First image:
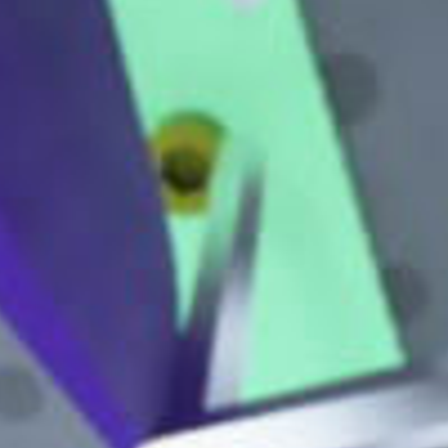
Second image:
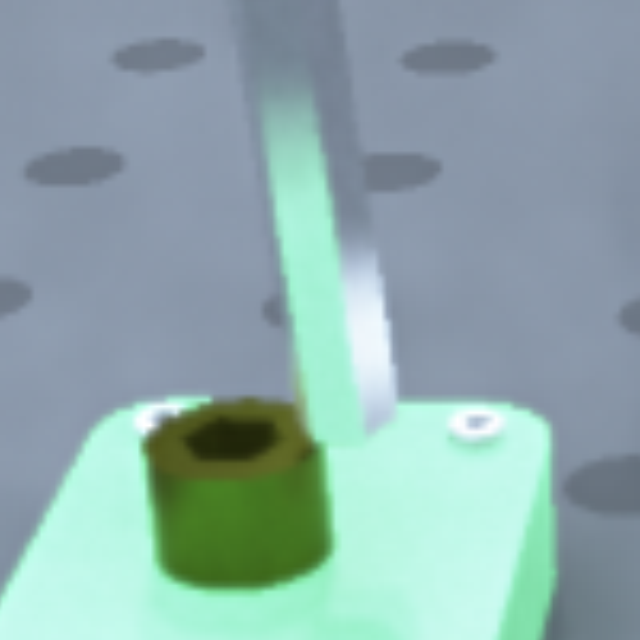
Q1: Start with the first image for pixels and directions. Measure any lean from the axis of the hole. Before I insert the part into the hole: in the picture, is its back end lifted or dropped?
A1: Dropped

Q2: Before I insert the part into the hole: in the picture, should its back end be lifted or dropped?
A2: Lifted

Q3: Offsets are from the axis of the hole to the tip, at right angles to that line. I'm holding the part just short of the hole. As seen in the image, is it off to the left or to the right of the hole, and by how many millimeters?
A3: To the right, 8 mm

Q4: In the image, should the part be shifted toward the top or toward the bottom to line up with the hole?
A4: Toward the bottom

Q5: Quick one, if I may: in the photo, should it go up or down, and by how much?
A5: Down, 2 mm

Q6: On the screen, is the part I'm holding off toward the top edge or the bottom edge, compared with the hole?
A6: top
